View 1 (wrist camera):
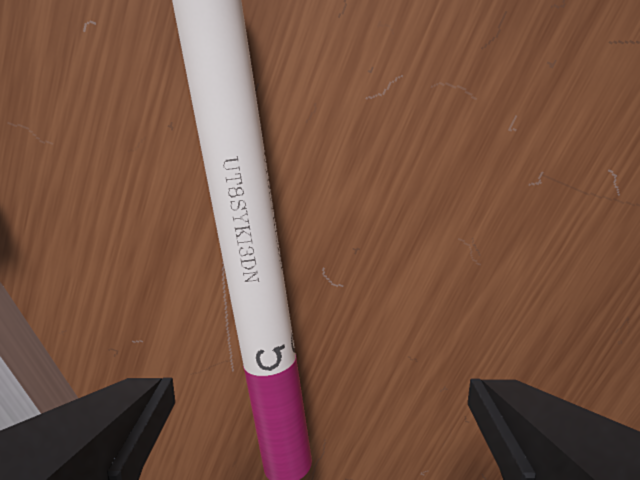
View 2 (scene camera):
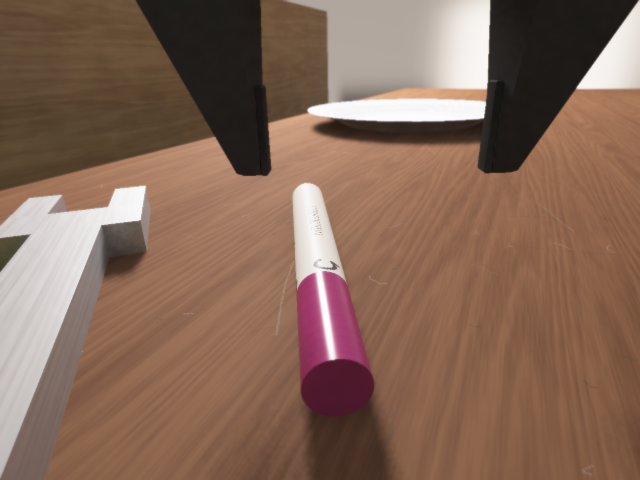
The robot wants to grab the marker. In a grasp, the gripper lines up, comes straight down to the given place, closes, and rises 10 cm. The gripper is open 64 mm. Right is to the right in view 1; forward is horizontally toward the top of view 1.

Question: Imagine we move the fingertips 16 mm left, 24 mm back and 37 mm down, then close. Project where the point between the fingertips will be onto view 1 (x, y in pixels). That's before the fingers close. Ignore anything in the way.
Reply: [271, 379]

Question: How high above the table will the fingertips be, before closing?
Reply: 5 mm

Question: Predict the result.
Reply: It's held firmly, and lifts cleanly.

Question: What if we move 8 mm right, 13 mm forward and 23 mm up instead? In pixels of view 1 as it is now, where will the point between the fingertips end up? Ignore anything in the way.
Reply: [373, 412]

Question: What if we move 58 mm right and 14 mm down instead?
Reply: [551, 354]
